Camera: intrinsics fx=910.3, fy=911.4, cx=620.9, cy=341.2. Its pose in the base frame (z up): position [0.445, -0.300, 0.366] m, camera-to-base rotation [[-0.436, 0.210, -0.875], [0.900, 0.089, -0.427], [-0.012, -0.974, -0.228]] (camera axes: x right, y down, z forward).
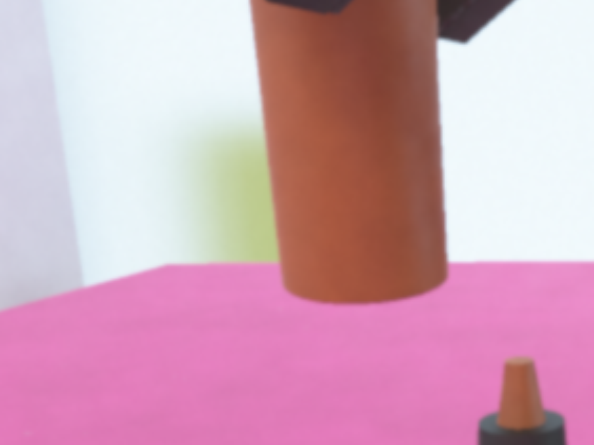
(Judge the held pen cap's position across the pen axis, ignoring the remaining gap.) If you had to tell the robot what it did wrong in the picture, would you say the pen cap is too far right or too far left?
I'd say it's too far left.

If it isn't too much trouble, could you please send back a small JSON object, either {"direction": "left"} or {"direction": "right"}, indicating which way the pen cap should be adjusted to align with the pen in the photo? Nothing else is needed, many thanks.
{"direction": "right"}

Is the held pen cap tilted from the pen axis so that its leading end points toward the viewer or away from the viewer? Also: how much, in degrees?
8° away

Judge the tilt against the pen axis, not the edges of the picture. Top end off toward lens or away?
toward

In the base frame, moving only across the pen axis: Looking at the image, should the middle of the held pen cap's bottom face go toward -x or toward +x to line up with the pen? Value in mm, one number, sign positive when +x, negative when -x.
-15

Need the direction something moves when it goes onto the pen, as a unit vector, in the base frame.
[0.00, 0.00, -1.00]

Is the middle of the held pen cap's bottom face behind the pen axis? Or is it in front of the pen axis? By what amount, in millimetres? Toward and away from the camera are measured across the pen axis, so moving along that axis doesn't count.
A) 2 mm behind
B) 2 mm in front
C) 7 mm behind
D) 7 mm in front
D

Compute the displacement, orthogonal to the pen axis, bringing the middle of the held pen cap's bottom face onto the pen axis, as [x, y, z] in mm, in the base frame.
[-15.3, 9.0, 0.0]

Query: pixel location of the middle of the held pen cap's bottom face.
(367, 280)

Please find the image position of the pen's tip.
(519, 360)

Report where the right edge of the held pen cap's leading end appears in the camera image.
(449, 277)

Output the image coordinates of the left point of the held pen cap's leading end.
(283, 283)

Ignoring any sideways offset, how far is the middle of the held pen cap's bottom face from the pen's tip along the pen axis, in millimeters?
12 mm

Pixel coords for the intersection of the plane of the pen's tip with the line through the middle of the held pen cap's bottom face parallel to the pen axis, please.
(375, 383)
